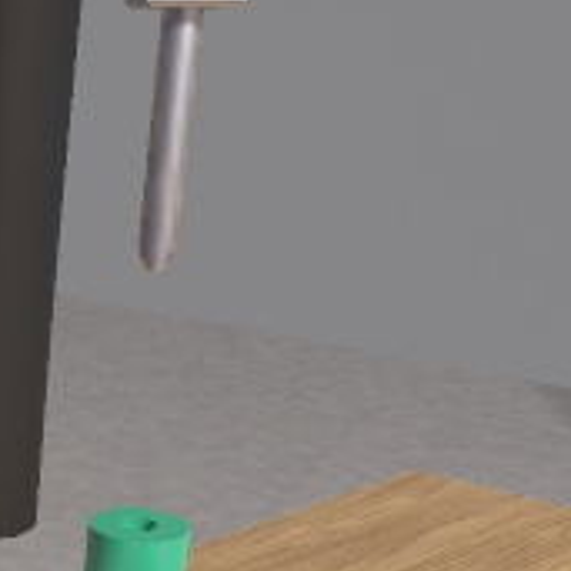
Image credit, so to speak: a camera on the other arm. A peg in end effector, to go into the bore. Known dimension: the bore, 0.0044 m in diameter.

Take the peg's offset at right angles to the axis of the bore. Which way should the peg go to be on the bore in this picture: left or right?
right
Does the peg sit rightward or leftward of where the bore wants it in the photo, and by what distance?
Leftward, 1.4 mm
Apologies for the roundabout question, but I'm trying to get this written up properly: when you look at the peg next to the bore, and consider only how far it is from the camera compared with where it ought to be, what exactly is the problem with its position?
It's too far from the camera
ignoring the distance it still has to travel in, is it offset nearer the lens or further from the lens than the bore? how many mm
further from the lens, 3.6 mm
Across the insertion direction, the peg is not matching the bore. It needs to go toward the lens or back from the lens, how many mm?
Toward the lens, 3.6 mm.
